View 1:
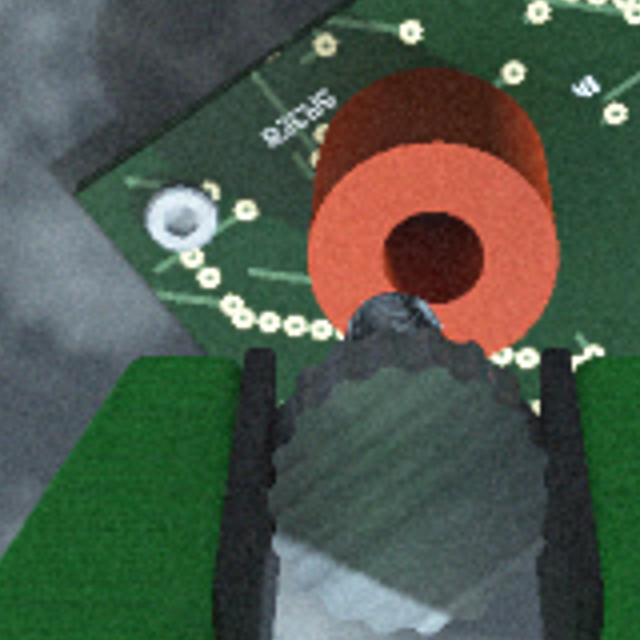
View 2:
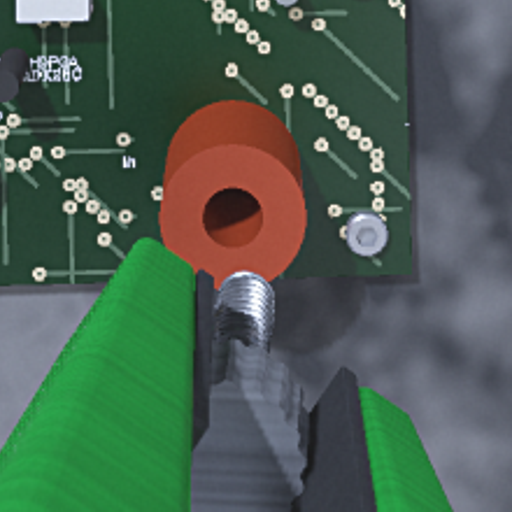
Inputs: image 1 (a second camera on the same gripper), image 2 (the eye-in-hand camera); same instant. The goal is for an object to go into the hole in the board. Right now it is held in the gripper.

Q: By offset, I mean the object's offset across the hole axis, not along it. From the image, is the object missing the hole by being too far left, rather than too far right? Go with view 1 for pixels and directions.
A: Yes

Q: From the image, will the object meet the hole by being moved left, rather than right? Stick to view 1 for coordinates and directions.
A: No

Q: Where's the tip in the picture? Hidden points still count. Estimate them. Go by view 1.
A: [393, 336]

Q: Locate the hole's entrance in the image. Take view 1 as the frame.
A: [433, 258]

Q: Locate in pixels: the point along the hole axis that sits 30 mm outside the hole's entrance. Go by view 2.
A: [231, 374]

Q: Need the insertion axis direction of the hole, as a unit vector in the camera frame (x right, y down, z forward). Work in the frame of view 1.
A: [0.00, -0.31, 0.95]

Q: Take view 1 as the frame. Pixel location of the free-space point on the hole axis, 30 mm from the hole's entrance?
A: [438, 508]

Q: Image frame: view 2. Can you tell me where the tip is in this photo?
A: [246, 297]

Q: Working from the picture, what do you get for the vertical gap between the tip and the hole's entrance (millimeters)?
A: 12.8 mm

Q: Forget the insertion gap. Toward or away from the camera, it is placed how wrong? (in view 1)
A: Too much toward the camera

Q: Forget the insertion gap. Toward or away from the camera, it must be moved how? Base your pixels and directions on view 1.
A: Away from the camera

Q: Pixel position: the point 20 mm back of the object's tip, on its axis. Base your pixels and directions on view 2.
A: [224, 436]

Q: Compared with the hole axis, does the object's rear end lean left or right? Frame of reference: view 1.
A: Right

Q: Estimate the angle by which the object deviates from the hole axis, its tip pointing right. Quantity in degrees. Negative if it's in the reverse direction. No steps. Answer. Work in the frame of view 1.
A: -2.4

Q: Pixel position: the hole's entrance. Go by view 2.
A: [232, 217]

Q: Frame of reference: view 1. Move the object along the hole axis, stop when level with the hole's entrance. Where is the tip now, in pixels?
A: [394, 243]

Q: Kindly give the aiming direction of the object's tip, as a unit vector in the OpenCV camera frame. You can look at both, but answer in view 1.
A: [-0.04, -0.19, 0.98]

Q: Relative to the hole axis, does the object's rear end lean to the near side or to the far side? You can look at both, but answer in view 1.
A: Near side

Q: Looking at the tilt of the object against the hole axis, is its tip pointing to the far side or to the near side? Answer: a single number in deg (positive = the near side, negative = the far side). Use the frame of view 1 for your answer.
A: -7.1

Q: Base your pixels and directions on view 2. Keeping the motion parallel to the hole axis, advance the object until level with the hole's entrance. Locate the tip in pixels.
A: [245, 238]

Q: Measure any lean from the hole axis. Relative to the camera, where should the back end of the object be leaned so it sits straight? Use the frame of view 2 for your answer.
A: Toward the camera

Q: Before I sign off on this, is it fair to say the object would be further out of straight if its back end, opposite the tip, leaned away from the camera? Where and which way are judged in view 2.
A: Yes
